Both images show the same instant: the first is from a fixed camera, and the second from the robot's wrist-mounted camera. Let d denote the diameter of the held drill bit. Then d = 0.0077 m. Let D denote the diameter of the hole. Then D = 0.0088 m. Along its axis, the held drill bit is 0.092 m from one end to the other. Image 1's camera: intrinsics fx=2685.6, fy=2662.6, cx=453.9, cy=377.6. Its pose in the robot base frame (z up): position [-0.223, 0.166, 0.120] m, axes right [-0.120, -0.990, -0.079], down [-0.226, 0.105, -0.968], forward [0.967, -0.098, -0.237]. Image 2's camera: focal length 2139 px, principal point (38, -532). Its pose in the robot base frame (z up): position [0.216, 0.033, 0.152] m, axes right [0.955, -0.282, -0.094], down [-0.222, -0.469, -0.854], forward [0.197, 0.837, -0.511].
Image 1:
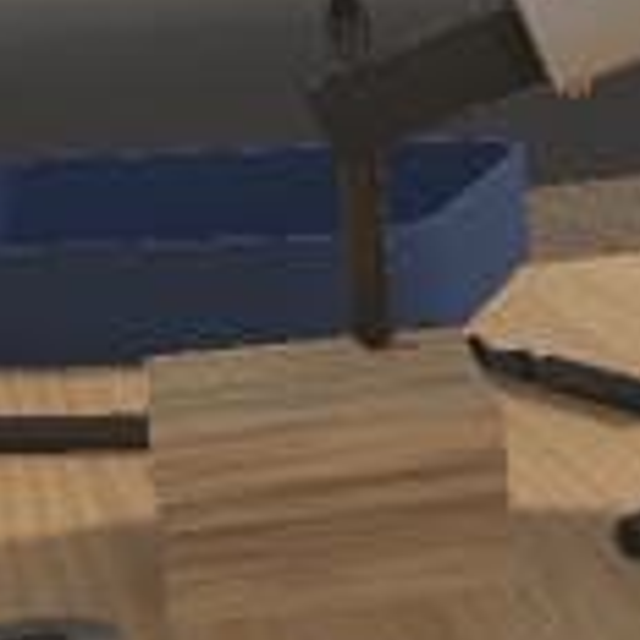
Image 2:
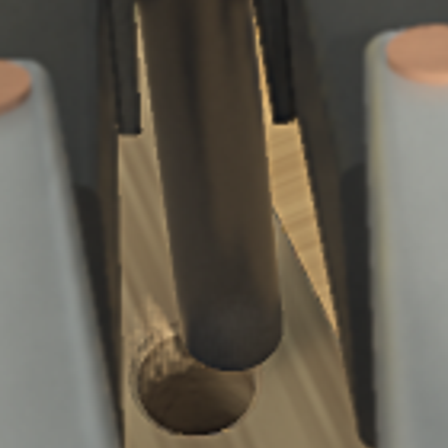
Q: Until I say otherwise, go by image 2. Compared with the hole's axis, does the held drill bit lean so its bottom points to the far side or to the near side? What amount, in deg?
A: Far side, 1 degree
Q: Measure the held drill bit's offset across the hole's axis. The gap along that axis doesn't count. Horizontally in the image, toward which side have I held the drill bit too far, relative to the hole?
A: The right.
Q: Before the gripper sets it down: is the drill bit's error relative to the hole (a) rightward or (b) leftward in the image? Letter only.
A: a
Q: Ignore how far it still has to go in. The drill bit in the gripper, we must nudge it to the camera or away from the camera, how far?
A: To the camera, 3 mm.
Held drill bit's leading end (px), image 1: (374, 341)
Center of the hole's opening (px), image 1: (390, 345)
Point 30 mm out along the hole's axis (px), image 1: (375, 181)
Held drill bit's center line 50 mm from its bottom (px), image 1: (351, 67)
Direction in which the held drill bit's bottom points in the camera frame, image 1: [0.07, 0.96, 0.26]
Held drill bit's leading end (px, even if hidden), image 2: (232, 332)
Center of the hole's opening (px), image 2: (195, 377)
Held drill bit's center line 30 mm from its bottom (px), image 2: (200, 50)
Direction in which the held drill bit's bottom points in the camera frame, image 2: [0.12, 0.85, 0.52]
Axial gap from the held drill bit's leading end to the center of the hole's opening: 0 mm
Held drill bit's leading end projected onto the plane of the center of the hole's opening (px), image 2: (232, 334)
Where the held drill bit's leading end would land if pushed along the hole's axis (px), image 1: (375, 342)
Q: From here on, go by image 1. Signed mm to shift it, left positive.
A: -3 mm
